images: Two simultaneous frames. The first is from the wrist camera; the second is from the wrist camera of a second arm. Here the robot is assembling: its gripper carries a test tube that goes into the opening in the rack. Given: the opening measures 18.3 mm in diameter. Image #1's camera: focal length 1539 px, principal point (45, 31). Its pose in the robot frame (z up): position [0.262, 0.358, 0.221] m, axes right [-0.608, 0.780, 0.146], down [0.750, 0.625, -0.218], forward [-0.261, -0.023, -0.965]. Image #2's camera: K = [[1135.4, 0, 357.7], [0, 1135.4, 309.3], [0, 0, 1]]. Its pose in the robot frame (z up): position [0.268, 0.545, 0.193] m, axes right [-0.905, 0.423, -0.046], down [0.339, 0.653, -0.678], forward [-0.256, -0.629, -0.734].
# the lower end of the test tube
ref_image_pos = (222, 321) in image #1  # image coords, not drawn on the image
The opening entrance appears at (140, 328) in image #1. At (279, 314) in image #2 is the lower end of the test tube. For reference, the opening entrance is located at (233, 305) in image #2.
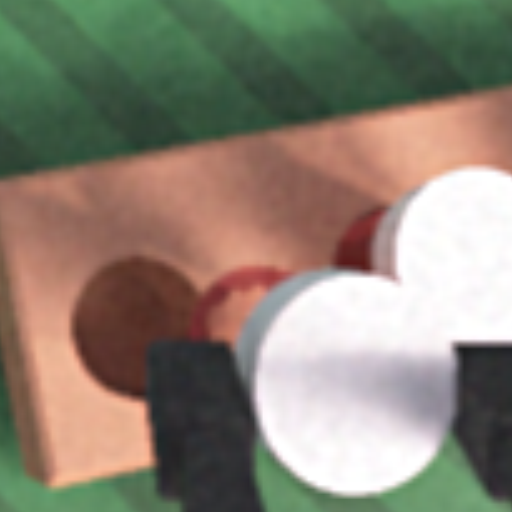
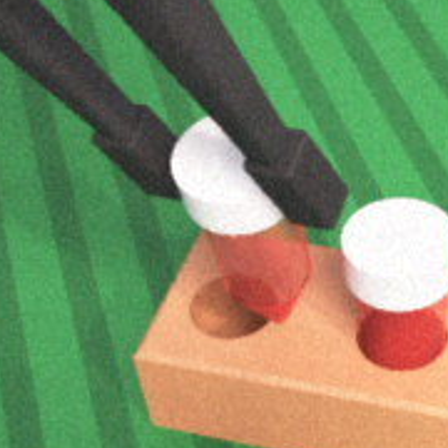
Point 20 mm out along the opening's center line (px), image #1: (175, 322)
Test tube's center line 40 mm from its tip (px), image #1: (329, 370)
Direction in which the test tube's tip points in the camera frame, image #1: [-0.16, 0.06, 0.99]
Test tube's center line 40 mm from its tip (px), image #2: (242, 186)
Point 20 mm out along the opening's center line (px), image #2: (220, 235)
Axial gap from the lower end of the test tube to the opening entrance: 1.4 mm
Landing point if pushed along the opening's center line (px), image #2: (279, 319)
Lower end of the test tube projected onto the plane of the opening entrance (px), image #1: (220, 321)
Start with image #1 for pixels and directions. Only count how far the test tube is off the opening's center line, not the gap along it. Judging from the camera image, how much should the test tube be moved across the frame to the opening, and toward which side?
10.6 mm toward the left
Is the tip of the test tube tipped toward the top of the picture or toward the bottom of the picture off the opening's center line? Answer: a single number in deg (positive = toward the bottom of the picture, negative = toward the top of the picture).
-9.2
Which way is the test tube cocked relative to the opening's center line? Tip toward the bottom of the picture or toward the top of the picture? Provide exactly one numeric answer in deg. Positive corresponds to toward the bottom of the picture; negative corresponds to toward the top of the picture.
-9.2
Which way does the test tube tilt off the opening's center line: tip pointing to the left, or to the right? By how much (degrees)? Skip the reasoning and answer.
Left, 1.0°
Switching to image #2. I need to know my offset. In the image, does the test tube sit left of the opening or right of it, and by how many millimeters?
Right of it, 8.9 mm
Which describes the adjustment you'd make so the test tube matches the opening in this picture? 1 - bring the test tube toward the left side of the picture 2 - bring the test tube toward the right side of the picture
1
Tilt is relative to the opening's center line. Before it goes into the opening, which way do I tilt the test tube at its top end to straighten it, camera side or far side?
Far side
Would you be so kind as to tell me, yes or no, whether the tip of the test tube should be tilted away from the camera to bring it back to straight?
No
